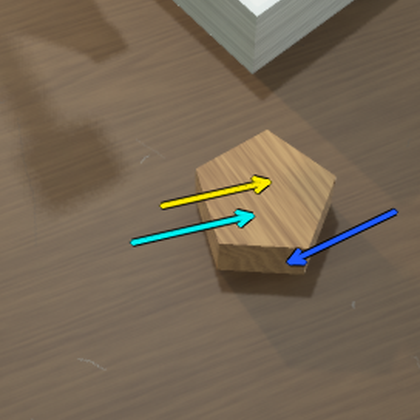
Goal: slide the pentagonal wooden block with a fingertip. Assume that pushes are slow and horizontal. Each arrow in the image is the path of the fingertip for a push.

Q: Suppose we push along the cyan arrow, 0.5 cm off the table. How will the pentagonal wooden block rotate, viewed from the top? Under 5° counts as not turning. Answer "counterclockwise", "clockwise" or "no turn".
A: no turn
